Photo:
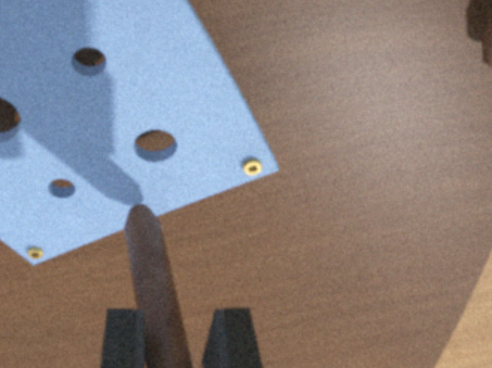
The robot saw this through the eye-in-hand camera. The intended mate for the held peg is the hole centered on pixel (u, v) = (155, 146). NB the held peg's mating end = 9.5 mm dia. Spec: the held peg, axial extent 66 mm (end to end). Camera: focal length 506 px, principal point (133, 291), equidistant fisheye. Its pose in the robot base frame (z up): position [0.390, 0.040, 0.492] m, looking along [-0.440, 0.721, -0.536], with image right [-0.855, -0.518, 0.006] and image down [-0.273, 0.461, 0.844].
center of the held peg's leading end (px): (139, 211)
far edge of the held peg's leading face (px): (139, 219)
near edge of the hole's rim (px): (155, 129)
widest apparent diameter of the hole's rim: 44 px
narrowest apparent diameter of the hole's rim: 32 px
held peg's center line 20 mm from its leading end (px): (150, 270)
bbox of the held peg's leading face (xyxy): [128, 203, 150, 219]
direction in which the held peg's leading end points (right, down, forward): [-0.13, -0.79, 0.60]
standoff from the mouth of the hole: 3.0 mm
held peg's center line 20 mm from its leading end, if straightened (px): (140, 275)
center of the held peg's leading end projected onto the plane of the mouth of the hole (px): (139, 203)
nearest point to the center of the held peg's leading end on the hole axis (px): (155, 154)
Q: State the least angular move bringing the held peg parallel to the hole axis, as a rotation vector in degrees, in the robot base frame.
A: [-8, 3, 0]
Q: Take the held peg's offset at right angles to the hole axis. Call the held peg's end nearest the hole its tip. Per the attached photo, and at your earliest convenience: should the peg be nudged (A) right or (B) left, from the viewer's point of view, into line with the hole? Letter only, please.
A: A
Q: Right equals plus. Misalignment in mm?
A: -4.4 mm
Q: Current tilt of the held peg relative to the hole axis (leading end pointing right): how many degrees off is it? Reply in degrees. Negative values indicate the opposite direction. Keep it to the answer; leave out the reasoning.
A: -7
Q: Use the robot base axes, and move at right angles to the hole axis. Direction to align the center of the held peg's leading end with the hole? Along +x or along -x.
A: +x
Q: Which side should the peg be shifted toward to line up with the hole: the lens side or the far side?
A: the lens side
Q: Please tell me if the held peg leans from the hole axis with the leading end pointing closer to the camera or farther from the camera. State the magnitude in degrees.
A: 5 deg farther
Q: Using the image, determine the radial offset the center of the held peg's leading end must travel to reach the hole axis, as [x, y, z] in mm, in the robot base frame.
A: [7.3, -18.9, 0.0]
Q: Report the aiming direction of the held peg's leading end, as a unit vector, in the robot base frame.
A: [0.06, 0.14, -0.99]
